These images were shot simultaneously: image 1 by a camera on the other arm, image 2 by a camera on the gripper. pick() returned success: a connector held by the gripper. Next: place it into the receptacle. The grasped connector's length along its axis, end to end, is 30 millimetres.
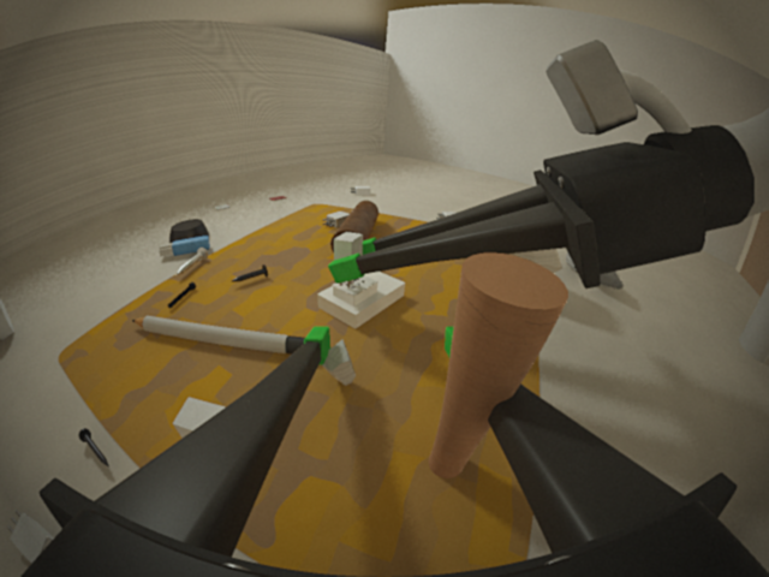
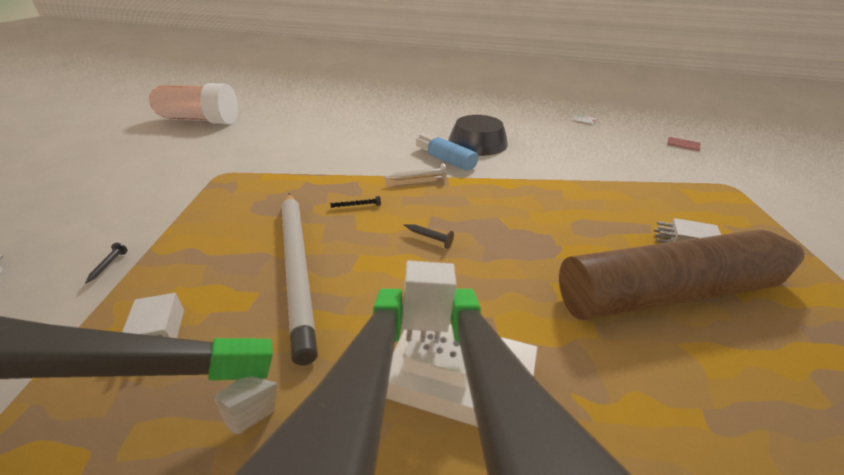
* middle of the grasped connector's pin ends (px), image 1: (348, 283)
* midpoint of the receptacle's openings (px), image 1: (355, 283)
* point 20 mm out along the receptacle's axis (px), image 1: (356, 254)
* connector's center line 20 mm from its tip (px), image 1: (348, 252)
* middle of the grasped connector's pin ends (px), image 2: (422, 335)
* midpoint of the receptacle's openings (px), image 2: (441, 345)
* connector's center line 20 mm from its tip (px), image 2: (427, 295)
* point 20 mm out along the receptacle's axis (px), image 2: (443, 307)
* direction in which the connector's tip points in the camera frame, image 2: [-0.09, 0.82, 0.56]
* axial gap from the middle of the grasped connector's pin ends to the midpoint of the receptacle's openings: 3.2 mm
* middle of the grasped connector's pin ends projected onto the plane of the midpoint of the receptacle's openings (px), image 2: (422, 340)
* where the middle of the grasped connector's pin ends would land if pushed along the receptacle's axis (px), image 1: (348, 287)
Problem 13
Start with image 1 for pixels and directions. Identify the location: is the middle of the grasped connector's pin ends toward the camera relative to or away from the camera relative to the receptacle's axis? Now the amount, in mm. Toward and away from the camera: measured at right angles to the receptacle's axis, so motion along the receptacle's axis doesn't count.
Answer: 5.7 mm toward
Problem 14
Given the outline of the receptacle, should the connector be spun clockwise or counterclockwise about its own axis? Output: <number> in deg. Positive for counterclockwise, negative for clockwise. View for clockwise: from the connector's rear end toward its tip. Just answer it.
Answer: -18
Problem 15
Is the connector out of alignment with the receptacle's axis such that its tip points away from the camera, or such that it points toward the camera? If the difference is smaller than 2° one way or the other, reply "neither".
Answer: toward
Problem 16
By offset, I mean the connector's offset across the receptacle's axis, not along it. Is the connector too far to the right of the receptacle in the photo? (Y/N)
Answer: N
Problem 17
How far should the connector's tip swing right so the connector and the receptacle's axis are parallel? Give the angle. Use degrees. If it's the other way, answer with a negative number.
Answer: 0
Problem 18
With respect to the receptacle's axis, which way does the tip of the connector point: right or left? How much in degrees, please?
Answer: 0°
